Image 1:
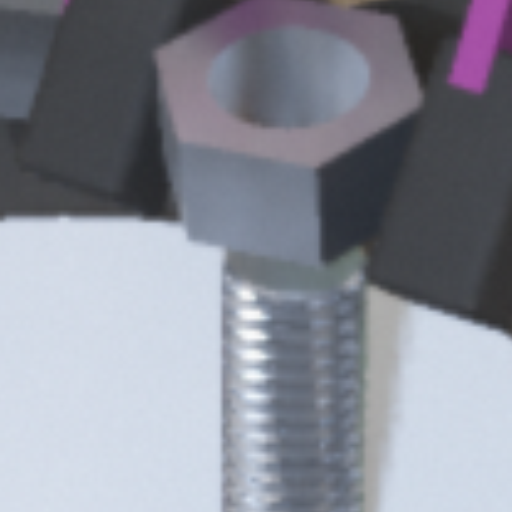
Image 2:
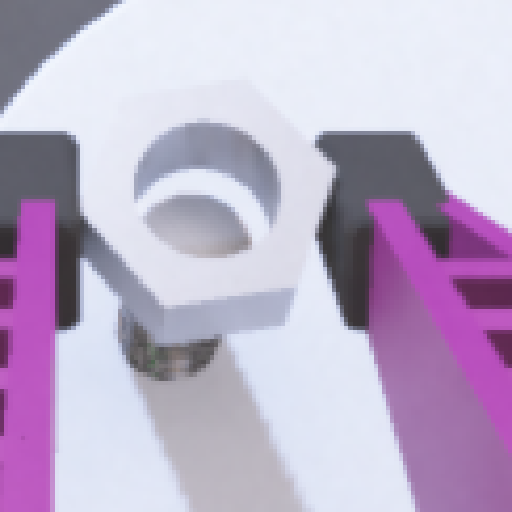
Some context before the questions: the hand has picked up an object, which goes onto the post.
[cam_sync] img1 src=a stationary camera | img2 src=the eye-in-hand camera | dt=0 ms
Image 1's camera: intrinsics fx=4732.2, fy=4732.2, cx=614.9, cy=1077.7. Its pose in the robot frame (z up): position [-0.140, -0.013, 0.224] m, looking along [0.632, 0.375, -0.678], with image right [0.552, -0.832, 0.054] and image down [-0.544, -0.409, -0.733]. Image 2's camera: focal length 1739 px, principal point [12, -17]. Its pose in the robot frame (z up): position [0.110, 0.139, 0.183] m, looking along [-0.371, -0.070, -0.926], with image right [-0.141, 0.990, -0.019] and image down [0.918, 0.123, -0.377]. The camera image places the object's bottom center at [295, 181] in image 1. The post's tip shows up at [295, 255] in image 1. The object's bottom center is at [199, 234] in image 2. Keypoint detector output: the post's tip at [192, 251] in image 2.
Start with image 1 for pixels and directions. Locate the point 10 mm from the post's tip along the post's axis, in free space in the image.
[296, 124]
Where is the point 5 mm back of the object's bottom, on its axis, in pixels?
[291, 121]
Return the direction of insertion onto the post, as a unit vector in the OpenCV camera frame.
[-0.05, 0.73, 0.68]
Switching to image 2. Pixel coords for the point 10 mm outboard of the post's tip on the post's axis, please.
[203, 218]
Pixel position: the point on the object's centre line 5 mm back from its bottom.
[204, 207]
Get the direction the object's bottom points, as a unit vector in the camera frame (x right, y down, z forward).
[0.03, 0.50, 0.87]
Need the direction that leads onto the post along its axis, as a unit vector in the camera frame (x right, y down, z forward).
[0.02, 0.38, 0.93]
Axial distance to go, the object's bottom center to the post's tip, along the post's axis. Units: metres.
0.006 m
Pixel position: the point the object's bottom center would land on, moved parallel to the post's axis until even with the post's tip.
[193, 252]
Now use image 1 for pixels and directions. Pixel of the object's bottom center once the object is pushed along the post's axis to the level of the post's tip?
[294, 254]
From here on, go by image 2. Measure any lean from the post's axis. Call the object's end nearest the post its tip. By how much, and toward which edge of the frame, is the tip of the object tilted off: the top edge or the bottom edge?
7.9° toward the bottom edge
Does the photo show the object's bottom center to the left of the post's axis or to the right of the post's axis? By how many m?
0.000 m
